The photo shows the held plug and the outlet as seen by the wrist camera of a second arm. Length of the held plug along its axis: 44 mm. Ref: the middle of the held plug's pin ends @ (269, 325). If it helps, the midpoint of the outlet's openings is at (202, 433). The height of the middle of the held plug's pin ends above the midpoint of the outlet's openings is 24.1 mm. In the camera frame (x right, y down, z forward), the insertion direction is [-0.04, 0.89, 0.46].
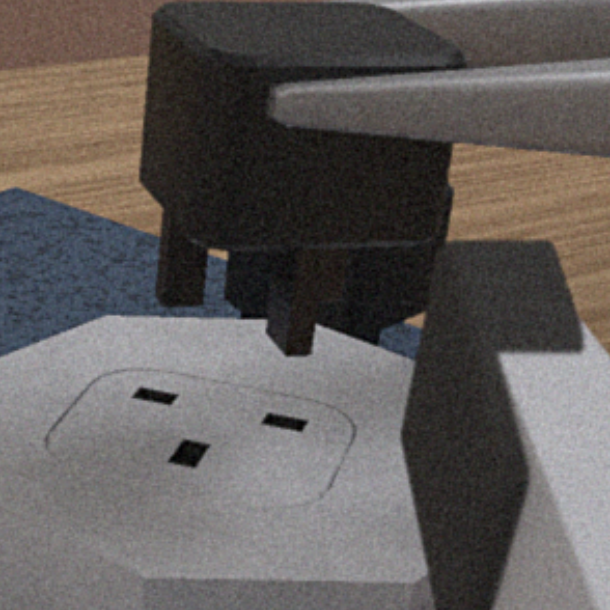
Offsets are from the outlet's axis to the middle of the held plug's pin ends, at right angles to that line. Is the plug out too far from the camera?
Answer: No
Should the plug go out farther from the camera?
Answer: Yes
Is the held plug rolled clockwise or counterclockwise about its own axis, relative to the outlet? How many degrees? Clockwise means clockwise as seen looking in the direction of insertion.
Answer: Counterclockwise, 34°
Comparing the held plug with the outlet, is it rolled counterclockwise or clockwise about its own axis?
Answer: Counterclockwise
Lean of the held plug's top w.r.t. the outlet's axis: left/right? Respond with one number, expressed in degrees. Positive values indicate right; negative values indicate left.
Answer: +1
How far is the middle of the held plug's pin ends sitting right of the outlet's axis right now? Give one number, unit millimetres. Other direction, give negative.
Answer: +8.4
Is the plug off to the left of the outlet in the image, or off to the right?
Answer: It's off to the right.
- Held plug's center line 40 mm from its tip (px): (303, 53)
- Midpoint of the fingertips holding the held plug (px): (226, 66)
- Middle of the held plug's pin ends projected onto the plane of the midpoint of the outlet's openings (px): (253, 471)
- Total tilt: 1°
